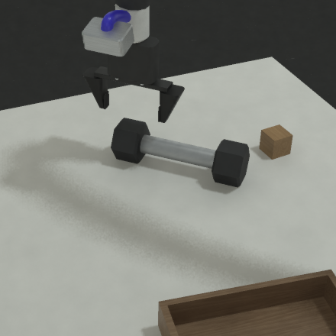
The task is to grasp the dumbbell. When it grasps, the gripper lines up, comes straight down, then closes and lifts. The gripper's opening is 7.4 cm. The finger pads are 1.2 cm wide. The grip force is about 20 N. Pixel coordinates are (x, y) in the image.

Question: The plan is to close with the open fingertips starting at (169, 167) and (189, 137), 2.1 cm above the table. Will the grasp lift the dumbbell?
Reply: Yes.
